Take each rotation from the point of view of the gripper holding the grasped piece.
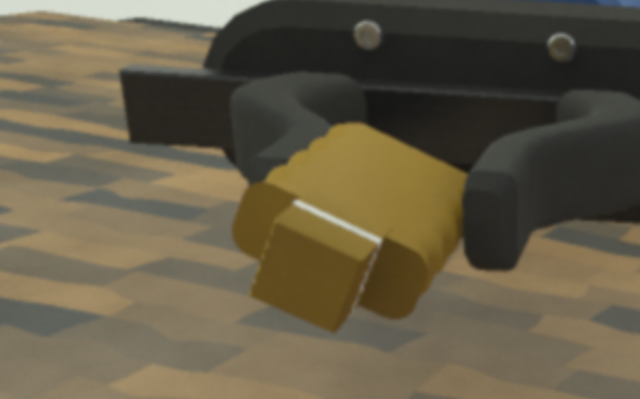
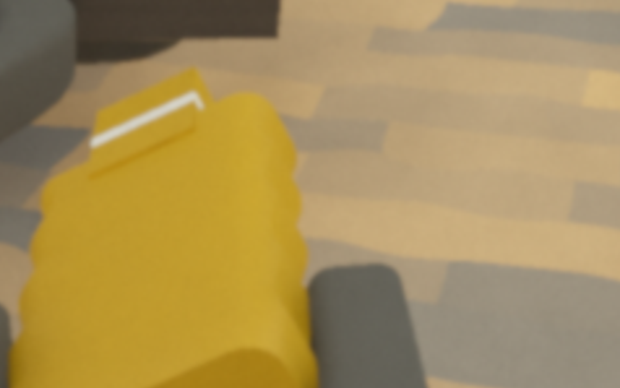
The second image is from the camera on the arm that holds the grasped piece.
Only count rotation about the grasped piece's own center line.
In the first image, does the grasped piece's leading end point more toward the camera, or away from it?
toward

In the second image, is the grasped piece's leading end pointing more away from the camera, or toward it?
away

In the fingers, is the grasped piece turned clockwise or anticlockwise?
anticlockwise
